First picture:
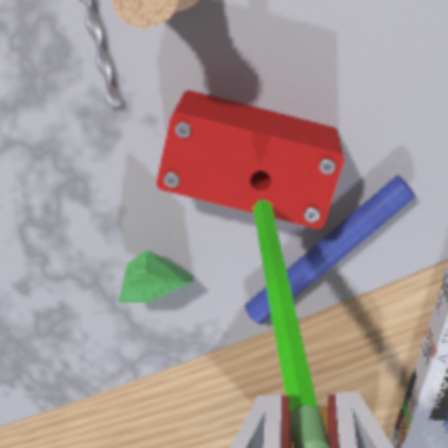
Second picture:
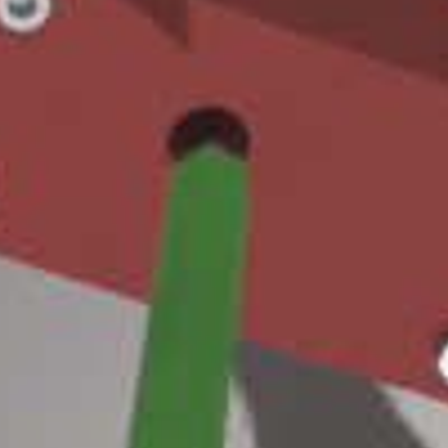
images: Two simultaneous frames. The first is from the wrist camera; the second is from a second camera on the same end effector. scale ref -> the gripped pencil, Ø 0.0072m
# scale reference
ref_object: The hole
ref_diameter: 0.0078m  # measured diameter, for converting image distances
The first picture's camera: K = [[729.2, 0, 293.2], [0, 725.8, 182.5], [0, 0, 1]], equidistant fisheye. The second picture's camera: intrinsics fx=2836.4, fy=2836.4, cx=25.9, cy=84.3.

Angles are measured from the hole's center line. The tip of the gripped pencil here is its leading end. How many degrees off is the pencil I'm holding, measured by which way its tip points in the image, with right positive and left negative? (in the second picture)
6.4°
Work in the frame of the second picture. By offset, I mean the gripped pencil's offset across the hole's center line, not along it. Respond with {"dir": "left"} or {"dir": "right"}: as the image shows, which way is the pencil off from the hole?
{"dir": "right"}
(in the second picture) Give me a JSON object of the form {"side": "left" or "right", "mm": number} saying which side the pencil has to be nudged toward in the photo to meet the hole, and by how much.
{"side": "left", "mm": 0.6}
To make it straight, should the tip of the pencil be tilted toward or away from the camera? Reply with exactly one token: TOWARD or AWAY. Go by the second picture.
TOWARD
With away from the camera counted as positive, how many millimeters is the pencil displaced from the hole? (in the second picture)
-3.6 mm
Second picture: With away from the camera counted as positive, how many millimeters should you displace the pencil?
3.6 mm
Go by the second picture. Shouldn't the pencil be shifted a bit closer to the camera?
No
